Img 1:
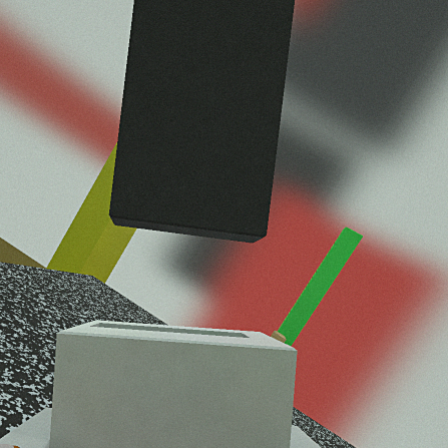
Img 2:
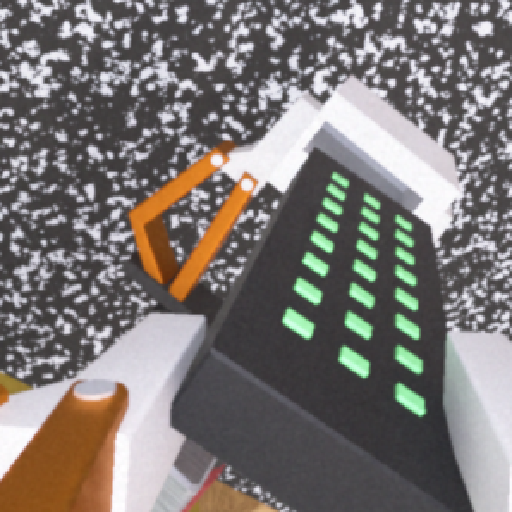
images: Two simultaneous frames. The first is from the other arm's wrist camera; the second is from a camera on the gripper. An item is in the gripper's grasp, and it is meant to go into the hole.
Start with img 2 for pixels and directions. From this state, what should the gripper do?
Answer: Tilt the item's back end 2.4° left, pivoting on its tip. Roll it 4.0° clockwise, as seen from its back end. Move the item 2 mm left and 2 mm toward the top of the picture. Then guide it straight in.
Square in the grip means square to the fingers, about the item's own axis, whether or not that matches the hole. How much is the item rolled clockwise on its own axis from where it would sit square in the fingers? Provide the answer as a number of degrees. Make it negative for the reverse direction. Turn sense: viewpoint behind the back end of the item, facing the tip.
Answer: 30.9
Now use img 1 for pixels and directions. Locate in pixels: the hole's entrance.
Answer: [170, 329]
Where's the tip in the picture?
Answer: [186, 231]
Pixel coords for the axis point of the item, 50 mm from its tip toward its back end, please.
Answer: [207, 57]
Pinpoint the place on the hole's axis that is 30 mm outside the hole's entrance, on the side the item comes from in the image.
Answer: [177, 225]
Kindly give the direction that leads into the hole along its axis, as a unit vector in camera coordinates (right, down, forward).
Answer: [-0.07, 1.00, 0.02]
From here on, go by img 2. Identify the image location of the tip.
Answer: [360, 202]
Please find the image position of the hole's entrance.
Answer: [362, 174]
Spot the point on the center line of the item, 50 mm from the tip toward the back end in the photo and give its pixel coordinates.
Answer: [350, 267]
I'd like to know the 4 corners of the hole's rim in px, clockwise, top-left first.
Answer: [325, 119], [424, 199], [399, 229], [301, 150]
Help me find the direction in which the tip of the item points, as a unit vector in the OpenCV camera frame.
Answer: [0.10, -0.15, 0.98]
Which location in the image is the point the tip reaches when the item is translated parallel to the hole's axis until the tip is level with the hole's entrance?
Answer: [368, 179]
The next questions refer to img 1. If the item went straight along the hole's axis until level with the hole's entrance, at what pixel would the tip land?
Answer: [179, 330]
